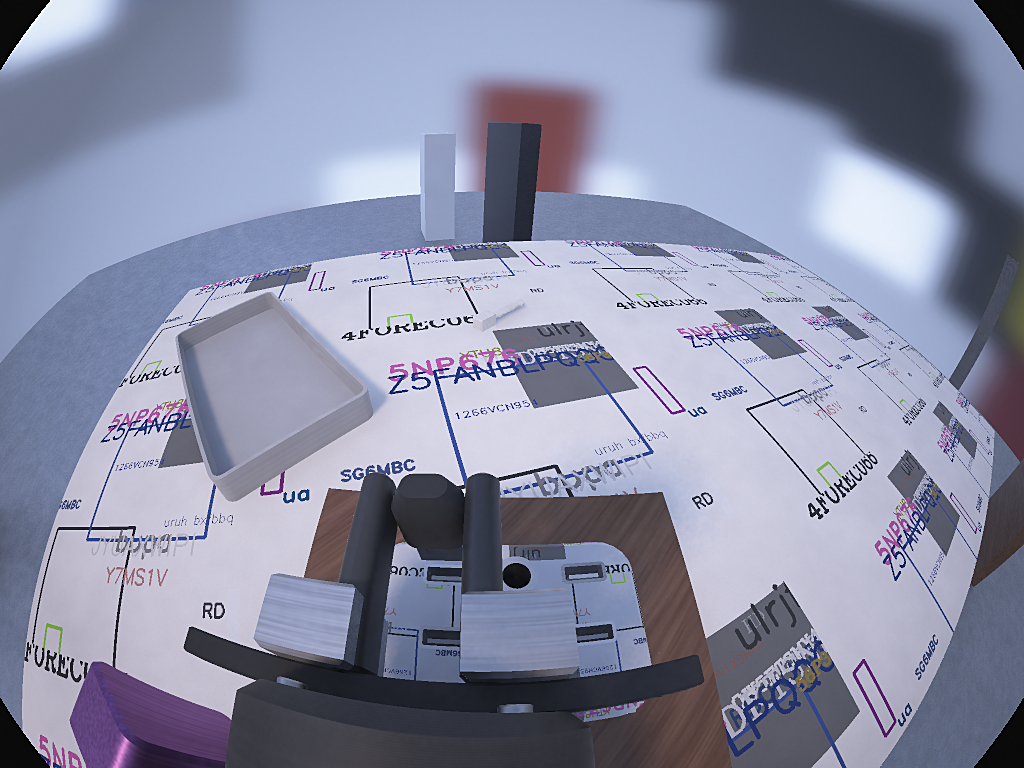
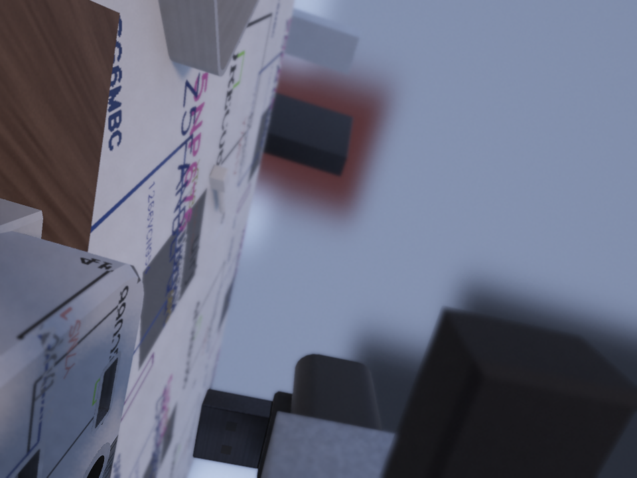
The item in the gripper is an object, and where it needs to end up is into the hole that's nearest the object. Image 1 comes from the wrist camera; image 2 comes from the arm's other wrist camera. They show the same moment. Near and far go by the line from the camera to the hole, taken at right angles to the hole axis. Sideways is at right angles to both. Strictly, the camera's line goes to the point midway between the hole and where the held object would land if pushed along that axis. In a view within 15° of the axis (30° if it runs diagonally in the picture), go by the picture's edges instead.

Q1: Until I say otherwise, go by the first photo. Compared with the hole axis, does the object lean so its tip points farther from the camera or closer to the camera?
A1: closer

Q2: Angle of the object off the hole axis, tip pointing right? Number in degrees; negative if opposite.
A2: +3

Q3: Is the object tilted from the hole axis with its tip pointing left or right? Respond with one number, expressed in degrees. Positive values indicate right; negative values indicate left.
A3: +3
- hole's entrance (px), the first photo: (447, 574)
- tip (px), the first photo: (443, 553)
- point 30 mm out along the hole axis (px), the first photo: (437, 530)
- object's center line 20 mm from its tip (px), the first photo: (431, 514)
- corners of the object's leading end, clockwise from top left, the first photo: (422, 546), (466, 546), (465, 561), (421, 560)
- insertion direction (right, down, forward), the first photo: [-0.07, 0.77, 0.63]
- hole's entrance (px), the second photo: (106, 392)
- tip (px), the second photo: (199, 422)
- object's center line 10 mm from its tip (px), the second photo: (254, 432)
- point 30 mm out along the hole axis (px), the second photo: (268, 436)
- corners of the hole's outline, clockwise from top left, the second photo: (118, 355), (108, 410), (94, 429), (103, 373)
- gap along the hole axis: 17 mm
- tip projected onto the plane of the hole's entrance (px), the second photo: (104, 397)
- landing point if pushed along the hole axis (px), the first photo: (448, 576)
